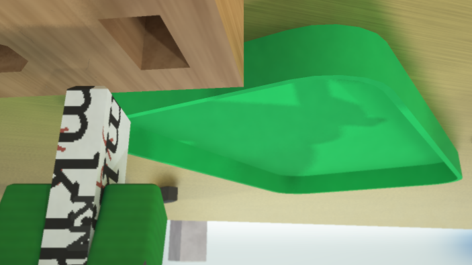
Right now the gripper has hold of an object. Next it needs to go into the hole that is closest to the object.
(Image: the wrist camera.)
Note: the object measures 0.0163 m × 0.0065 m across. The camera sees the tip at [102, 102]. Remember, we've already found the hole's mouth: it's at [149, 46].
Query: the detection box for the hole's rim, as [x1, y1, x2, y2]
[97, 15, 190, 70]

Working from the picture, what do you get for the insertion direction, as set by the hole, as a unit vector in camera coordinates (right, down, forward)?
[0.01, -0.93, 0.36]

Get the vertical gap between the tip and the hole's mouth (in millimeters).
8.9 mm

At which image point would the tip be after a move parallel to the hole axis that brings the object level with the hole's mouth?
[108, 57]

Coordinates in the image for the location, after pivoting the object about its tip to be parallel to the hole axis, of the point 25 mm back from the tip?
[83, 251]

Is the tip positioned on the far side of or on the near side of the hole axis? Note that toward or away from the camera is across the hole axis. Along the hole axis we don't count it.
Far side

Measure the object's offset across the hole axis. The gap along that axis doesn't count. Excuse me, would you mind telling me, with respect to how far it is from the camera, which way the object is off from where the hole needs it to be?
Too far from the camera

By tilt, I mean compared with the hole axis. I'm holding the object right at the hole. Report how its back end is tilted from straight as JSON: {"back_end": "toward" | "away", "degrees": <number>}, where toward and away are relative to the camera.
{"back_end": "toward", "degrees": 2}

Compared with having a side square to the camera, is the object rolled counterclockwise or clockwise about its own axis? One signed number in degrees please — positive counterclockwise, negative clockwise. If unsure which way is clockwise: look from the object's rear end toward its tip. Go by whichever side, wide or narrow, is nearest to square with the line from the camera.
18

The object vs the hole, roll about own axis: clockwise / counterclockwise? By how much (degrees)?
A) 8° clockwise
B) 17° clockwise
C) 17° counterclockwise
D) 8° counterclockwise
A
